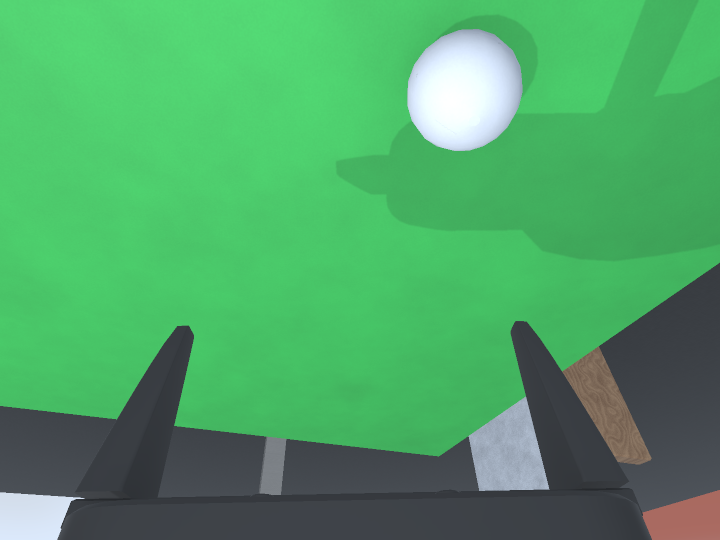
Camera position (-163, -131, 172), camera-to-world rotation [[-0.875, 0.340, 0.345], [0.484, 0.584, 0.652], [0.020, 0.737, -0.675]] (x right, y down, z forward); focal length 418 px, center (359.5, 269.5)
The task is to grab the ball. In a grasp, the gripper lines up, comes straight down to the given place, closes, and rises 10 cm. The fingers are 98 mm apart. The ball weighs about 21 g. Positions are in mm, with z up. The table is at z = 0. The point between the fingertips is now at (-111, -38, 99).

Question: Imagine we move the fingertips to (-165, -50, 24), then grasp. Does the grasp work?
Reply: Yes

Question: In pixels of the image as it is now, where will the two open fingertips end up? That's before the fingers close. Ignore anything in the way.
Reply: (329, 97) and (598, 96)

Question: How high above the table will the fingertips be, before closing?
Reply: 24 mm
